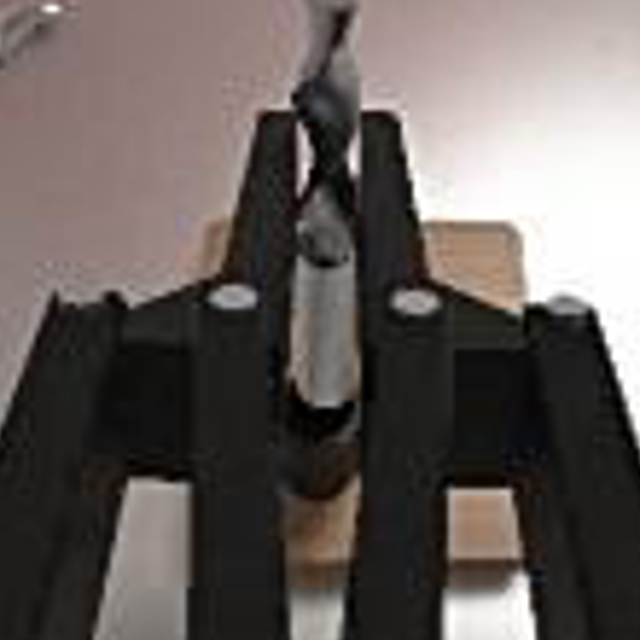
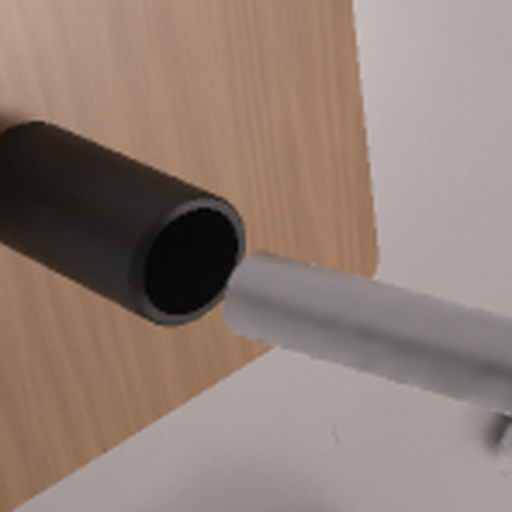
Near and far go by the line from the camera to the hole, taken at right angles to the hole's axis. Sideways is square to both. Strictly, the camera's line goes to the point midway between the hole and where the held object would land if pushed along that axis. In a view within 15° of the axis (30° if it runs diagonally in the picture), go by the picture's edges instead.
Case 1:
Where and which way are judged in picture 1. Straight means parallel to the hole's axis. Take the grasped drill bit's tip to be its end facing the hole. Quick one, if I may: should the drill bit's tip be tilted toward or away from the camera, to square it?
Away
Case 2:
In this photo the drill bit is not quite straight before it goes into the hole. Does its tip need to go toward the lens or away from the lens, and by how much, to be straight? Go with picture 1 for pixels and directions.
Away from the lens, 11°
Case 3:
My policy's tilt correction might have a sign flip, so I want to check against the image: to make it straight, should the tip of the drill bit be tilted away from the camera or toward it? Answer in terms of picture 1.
The tip should be tilted away from the camera.
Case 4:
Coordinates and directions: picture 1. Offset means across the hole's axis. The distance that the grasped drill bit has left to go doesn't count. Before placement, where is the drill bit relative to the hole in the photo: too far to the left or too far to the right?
It's too far to the right.
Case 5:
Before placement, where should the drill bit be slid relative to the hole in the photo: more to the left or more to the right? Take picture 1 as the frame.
It should be slid more to the left.
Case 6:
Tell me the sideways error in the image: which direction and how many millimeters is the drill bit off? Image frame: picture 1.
Right, 1.0 mm
